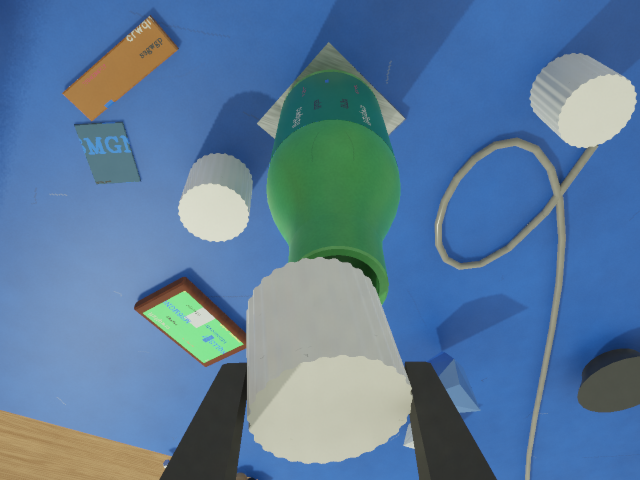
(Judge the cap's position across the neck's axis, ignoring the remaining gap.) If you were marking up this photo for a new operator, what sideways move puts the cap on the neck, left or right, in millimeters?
Right, 5.8 mm
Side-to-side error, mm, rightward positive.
-5.8 mm
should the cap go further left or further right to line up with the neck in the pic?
further right
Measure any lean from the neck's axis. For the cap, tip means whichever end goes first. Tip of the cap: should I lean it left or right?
Right.
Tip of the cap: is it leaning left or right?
Left.
